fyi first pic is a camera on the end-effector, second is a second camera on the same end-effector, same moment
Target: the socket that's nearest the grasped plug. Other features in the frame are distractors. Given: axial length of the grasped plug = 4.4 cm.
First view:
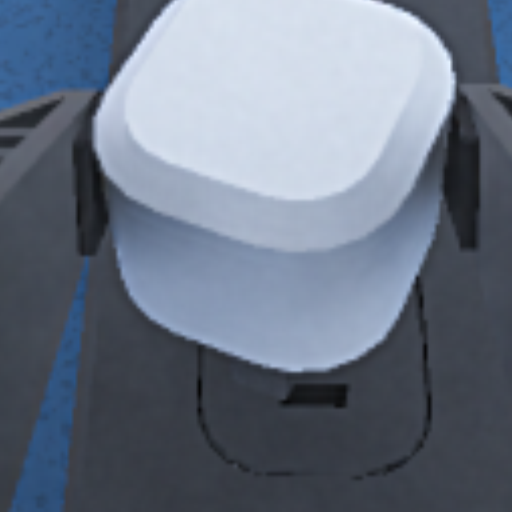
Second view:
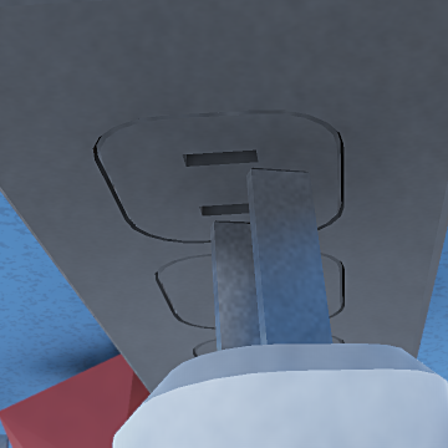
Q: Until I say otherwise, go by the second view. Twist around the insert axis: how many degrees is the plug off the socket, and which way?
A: 24°, clockwise
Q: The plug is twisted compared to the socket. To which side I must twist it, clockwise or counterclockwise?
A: Counterclockwise
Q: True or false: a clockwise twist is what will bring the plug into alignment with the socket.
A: False
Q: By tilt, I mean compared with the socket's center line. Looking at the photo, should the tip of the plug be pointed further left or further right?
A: It should be pointed further right.
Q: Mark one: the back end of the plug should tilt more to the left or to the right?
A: left
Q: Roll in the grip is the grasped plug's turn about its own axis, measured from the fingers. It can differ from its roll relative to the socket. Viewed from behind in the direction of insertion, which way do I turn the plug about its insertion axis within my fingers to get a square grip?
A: Anticlockwise
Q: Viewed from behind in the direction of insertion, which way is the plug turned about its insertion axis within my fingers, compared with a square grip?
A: Clockwise
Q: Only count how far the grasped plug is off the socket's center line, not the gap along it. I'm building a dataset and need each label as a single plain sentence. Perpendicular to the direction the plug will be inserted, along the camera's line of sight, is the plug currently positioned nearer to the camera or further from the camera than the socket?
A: It is positioned nearer to the camera.
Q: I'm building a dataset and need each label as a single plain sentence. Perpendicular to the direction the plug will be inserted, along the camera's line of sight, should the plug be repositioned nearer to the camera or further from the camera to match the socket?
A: It should be repositioned further from the camera.
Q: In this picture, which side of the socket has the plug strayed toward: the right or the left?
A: It has strayed toward the right.
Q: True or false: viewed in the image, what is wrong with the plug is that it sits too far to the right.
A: True
